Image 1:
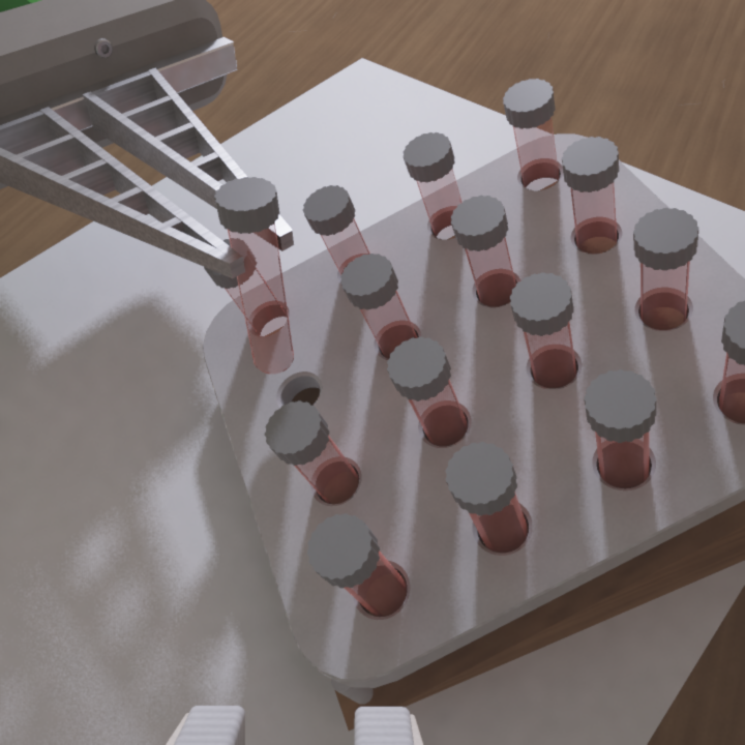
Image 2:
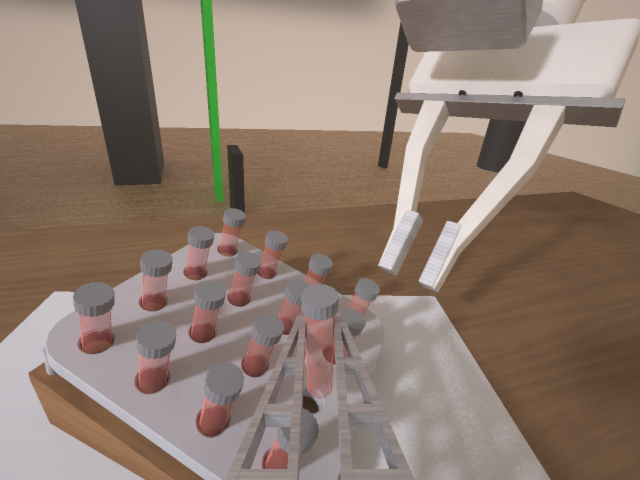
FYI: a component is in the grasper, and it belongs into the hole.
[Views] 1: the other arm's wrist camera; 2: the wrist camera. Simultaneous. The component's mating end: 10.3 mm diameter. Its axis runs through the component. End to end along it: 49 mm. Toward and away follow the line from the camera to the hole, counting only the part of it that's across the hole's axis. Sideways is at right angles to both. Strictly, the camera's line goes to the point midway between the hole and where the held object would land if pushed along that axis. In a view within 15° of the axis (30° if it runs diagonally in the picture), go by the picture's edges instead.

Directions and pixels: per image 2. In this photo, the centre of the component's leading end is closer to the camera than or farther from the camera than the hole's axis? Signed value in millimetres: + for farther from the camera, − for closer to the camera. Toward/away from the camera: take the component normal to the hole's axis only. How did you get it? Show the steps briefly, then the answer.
Image 2: tip at (319, 388), hole at (311, 399)
Image 1: tip at (274, 360), hole at (299, 392)
Let g be the gap along the axis, d the offset away from image 2's camera, and s the offset to the right in image 2
s ≈ 1.0 mm
In image 2 it looks 5.4 mm out along the axis: 0.57 g + 0.82 d = 5.4
In image 1 it looks 10.2 mm out along the axis: 0.63 g - 0.75 d + 0.18 s = 10.2
Solving: g = 13.0 mm, d = -2.4 mm
So: -2.4
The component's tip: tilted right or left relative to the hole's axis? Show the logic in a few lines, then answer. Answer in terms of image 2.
Tip at (319, 388)
30 mm back along its center line: (319, 336)
If it were straight, that would be at (345, 343)
The difference has a component of 25.7 px left
At about 2.74 px/mm, that's 25.7 / 2.74 = 9.4 mm
Its back end leans asin(9.4 / 30) = 18° that way, so its tip points right
So: right
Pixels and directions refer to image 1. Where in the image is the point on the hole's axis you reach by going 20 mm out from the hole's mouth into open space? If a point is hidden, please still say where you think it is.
(268, 350)
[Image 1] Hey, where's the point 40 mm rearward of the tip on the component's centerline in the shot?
(251, 230)
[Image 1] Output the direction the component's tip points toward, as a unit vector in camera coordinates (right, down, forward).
[0.02, 0.69, 0.72]
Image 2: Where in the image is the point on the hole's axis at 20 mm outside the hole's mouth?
(325, 373)
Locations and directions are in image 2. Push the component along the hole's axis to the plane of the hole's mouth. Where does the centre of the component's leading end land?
(310, 405)
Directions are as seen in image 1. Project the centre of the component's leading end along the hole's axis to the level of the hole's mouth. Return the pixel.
(293, 387)
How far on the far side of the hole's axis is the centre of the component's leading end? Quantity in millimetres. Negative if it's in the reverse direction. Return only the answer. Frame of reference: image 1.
2.6
